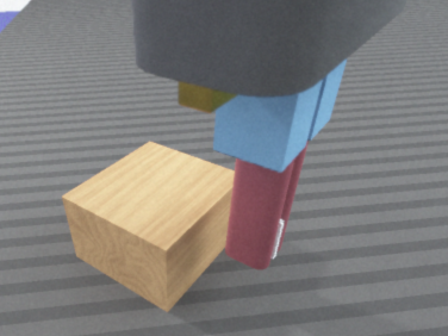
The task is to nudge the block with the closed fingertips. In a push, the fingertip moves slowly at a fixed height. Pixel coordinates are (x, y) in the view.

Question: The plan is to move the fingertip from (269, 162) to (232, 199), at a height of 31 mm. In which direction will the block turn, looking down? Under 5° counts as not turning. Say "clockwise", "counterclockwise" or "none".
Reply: clockwise
